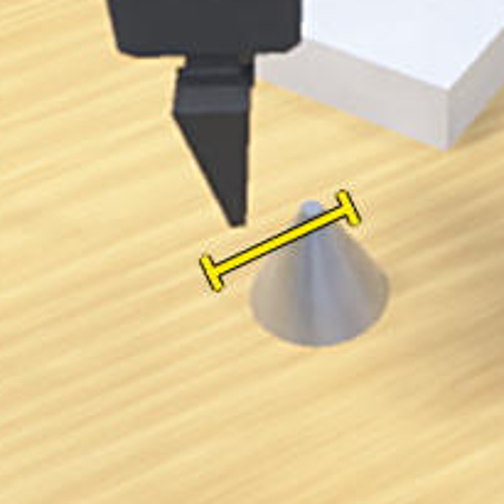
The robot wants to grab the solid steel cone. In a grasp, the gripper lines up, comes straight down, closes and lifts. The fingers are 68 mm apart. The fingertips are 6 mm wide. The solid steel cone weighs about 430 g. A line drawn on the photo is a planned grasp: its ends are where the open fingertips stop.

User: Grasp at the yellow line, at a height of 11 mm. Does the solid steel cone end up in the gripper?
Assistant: No.
